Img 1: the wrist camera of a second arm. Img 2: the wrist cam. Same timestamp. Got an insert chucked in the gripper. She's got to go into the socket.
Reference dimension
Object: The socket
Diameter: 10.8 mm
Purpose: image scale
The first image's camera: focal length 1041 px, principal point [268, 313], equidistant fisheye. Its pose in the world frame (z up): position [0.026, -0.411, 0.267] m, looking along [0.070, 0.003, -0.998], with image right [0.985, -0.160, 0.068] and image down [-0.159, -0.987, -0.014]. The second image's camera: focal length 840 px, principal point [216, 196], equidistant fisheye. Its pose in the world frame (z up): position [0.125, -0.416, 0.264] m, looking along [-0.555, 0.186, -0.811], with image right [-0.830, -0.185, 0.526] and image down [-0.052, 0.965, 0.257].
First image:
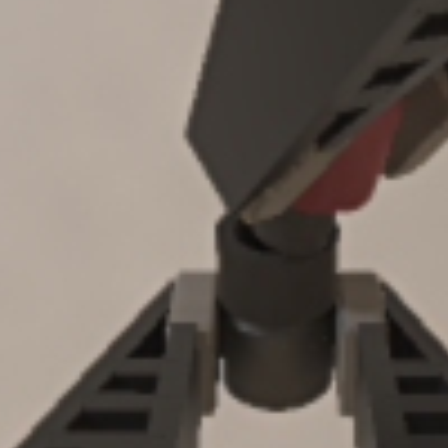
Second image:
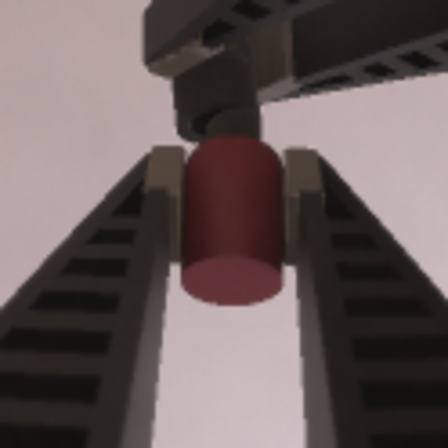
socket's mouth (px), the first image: [277, 228]
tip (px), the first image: [289, 231]
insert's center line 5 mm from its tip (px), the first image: [299, 198]
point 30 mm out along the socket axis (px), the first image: [277, 12]
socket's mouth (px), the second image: [219, 125]
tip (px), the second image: [235, 125]
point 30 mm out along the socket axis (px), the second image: [239, 276]
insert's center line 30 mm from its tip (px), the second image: [232, 271]
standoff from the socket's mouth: 3.2 mm
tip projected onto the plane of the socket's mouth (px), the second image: [232, 110]
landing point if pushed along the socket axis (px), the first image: [289, 252]
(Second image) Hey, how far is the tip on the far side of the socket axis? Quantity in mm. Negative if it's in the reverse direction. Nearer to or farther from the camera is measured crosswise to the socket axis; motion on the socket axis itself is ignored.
-5.0
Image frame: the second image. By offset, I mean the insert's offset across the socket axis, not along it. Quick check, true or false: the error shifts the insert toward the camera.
True
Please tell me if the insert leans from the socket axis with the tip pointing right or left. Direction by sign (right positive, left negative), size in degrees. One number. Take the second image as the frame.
7
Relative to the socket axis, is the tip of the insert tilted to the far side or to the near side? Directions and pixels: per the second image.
far side
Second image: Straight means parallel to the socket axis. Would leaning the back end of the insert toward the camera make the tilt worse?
Yes
